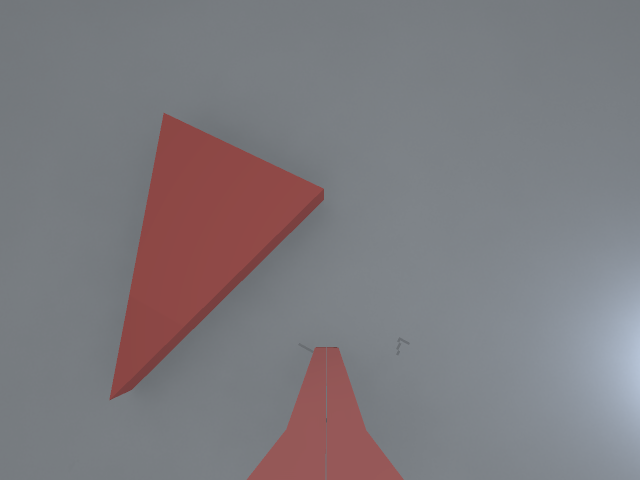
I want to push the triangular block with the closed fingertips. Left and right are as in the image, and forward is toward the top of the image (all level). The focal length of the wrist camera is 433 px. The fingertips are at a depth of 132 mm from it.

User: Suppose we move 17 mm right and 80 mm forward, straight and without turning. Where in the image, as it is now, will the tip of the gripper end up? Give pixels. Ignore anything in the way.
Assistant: (376, 103)

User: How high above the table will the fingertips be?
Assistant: 7 mm

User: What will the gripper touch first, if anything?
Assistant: Nothing

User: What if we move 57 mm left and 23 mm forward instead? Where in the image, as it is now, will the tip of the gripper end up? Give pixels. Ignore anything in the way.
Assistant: (143, 277)

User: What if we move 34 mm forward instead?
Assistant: (326, 242)
